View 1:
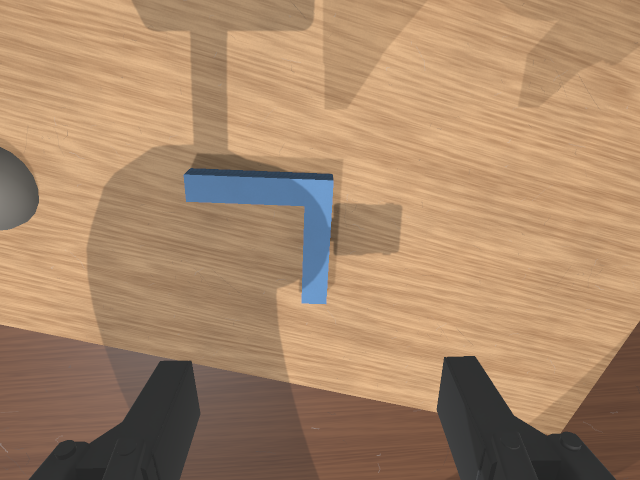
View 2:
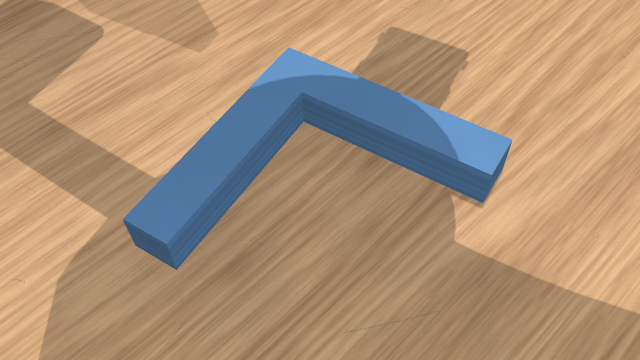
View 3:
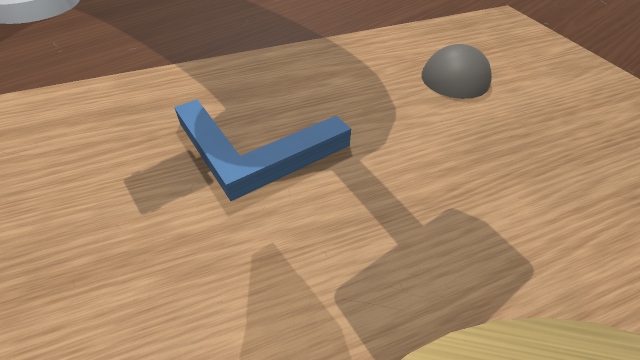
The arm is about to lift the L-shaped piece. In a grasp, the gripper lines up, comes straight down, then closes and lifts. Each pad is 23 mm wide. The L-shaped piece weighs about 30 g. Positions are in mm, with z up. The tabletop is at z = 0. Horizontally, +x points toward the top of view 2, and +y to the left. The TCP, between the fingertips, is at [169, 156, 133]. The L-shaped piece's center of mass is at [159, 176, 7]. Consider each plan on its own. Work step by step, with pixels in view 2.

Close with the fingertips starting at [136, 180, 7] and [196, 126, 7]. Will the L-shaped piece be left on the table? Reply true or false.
Open fingertips: [296, 201] and [454, 59]
Their height above the table: 7 mm
Way in: clear.
The fingers overlap it by 8 mm from their tips.
Width at the pads: 19 mm
Once gripped, the pads press on it head-on.
Weight: about 30 g
Center of mass: [310, 140], 25 mm horizontally from the middle of where it's gripped
The pads can hold that.
Answer: false

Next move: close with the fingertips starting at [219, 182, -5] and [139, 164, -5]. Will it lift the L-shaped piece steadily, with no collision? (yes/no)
Open fingertips: [298, 45] and [349, 213]
Their height above the table: -5 mm
Way in: a finger hits the table at [268, 39].
Answer: no

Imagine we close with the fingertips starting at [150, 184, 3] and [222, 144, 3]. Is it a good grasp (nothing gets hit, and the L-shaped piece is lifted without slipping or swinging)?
Open fingertips: [287, 171] and [396, 22]
Their height above the table: 3 mm
Way in: a finger hits the L-shaped piece at [260, 139].
Answer: No

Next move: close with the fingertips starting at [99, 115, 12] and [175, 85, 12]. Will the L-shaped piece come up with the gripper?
Open fingertips: [545, 305] and [589, 91]
Their height above the table: 12 mm
Way in: clear.
Between the pads: nothing. They close 8 mm to the side of it.
Answer: No.
